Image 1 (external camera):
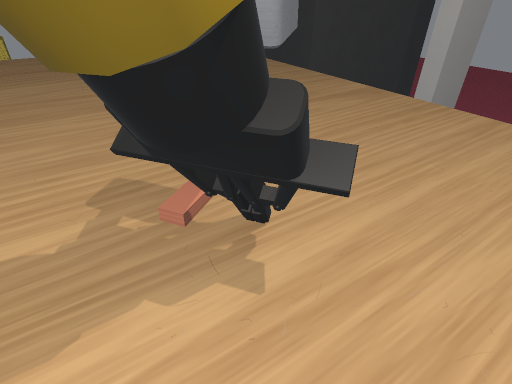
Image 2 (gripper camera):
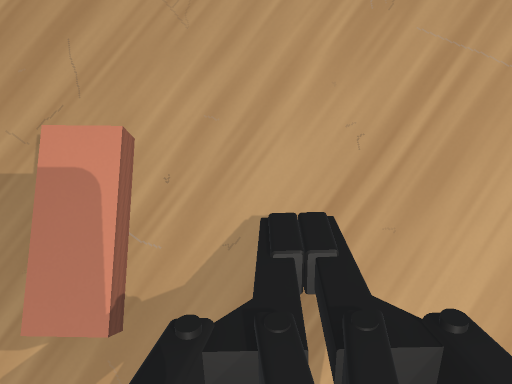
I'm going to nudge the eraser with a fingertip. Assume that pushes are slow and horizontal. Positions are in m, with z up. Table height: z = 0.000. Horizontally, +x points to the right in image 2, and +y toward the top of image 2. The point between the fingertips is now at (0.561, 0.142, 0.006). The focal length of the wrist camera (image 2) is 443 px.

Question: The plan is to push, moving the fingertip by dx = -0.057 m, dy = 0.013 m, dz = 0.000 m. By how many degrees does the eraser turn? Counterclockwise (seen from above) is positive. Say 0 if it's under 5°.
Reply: 16

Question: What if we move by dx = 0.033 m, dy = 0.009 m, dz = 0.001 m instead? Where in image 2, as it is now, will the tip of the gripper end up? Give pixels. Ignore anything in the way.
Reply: (422, 198)

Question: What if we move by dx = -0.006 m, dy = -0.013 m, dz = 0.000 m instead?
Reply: (273, 282)

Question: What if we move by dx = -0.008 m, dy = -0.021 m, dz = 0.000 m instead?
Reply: (267, 314)
